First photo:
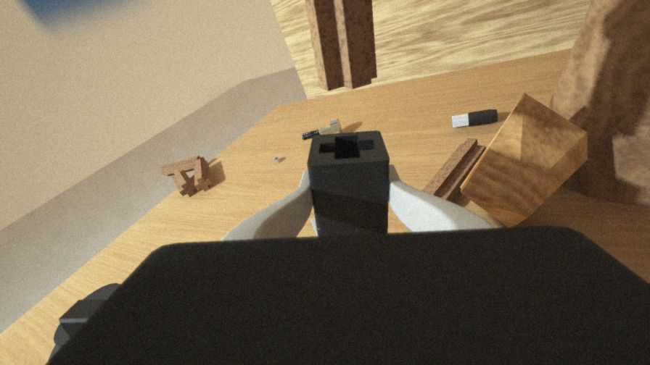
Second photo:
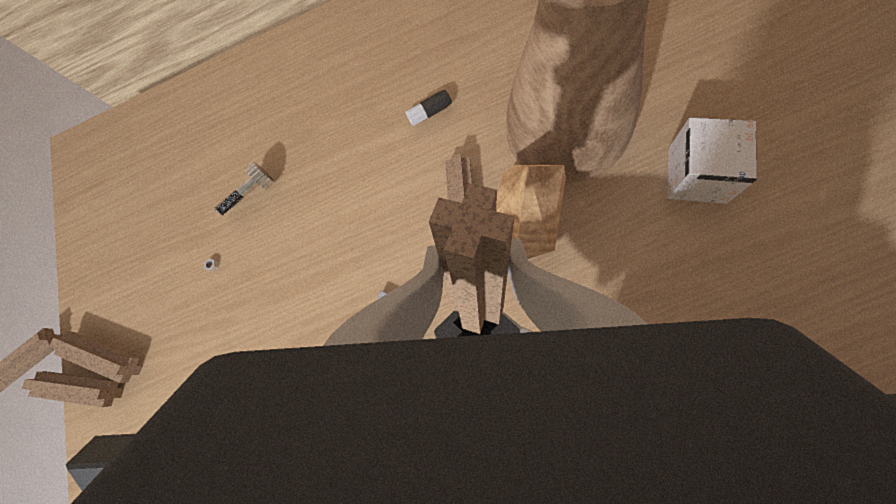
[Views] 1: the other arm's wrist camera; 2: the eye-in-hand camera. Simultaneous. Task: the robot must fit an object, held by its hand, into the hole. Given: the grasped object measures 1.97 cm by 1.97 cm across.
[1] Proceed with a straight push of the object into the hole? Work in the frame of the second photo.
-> No. Tilt the object's rear end 2.3 degrees to the right and 3.2 degrees away from the viewer, pivoting on its tip. Turn it 25.8 degrees clockwise, as seen from its rear end. Shift the object 2.5 mm toward the viewer. Then slide it straight in.

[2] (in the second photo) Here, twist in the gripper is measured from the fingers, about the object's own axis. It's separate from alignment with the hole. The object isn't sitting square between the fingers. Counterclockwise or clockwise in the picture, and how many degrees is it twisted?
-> Clockwise, 21.7°

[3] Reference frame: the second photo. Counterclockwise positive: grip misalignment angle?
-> -21.7°

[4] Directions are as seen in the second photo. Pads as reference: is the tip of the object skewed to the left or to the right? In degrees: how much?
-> 0.0 degrees
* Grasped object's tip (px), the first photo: (348, 82)
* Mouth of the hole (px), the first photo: (346, 146)
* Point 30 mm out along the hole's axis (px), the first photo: (341, 67)
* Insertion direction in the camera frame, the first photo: [0.10, 0.85, 0.51]
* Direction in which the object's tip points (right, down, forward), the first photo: [0.17, 0.85, 0.51]
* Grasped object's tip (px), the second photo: (478, 308)
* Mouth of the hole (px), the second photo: (476, 331)
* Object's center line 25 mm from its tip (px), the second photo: (476, 288)
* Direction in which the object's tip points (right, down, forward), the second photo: [0.09, 0.42, 0.90]
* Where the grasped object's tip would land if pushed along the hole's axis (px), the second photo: (477, 326)
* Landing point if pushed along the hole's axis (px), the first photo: (351, 144)

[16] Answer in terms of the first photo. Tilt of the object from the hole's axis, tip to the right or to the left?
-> Right
